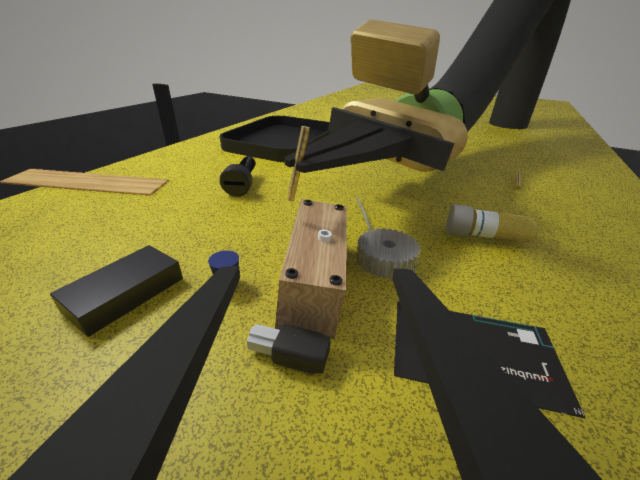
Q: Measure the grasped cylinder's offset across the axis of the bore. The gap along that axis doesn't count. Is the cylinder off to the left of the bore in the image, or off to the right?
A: It's off to the left.
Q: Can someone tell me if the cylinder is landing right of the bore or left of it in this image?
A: It's landing left of it.
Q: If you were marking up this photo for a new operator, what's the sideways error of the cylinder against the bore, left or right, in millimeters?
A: Left, 24.0 mm
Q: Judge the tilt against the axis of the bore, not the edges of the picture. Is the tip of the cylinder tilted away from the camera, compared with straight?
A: No
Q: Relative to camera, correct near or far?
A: Near
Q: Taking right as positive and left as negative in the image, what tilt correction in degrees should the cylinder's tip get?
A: 5°
